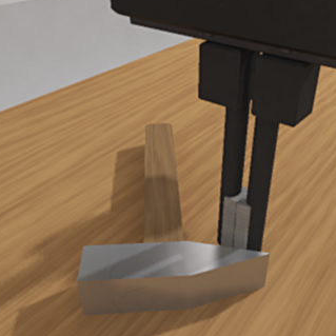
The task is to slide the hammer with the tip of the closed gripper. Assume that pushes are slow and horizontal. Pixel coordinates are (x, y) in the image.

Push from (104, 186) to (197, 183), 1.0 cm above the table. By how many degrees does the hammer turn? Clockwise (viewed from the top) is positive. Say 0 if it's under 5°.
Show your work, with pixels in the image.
In the image, it goes mostly right.
The center of mass is at (159, 264).
The push's line passes above the center of mass.
Pushing right, above the center of mass, turns it clockwise.
Answer: 30
